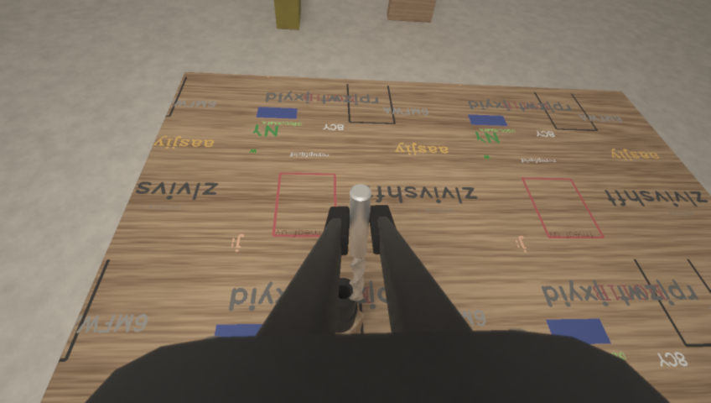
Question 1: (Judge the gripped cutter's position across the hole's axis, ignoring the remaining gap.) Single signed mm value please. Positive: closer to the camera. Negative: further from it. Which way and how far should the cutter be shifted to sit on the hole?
-5.3
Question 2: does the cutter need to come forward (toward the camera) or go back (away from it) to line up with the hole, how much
back, 5.3 mm
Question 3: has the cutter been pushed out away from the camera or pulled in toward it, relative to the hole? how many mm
pulled in toward the camera, 5.3 mm
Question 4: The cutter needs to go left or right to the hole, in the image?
Left
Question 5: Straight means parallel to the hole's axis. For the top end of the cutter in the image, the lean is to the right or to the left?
left
